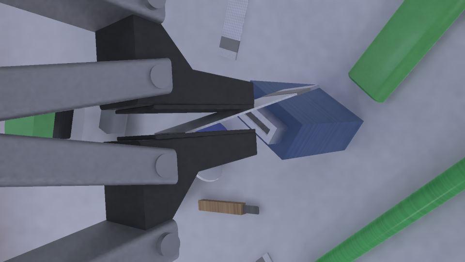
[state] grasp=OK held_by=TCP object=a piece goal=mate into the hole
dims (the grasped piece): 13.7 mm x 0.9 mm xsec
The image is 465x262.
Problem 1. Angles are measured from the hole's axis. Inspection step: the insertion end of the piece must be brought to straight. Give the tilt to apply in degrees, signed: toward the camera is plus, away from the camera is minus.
-4.5°
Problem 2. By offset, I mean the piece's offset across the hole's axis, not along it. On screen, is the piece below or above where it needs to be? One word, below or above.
above
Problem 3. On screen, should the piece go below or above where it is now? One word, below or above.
below
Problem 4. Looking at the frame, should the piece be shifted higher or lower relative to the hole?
Lower
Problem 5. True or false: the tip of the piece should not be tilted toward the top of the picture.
True
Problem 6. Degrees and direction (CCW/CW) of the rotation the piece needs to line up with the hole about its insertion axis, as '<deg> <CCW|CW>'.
38.4 CW
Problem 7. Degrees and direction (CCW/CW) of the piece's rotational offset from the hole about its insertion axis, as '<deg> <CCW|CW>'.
38.4 CCW
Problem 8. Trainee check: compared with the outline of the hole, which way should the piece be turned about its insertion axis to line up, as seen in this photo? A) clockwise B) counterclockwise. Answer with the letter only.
A
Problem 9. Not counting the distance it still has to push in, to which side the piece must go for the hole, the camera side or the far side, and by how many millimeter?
To the far side, 20.3 mm.
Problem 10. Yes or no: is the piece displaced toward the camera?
Yes
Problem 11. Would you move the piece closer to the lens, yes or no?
No
